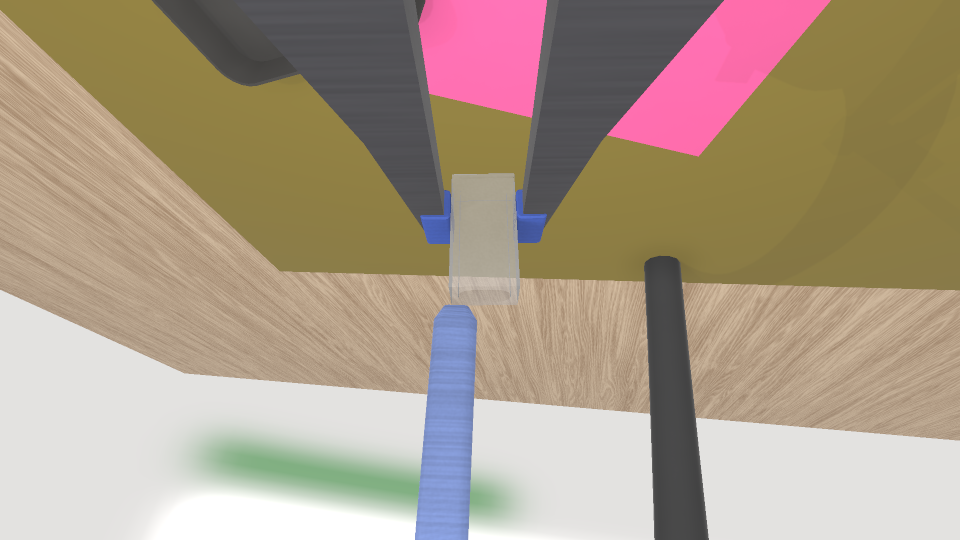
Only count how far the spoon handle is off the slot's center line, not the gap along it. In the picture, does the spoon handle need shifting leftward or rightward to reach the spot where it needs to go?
It needs shifting rightward.
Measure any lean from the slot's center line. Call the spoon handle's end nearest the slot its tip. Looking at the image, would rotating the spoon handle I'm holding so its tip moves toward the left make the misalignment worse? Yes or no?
No
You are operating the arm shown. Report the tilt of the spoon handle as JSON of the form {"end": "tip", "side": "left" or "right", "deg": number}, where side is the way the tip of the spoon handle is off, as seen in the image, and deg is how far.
{"end": "tip", "side": "right", "deg": 2}
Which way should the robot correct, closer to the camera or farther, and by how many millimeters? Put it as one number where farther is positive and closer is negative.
-3.7 mm
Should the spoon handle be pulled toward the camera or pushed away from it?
pulled
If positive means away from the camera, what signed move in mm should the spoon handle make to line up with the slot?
-3.7 mm
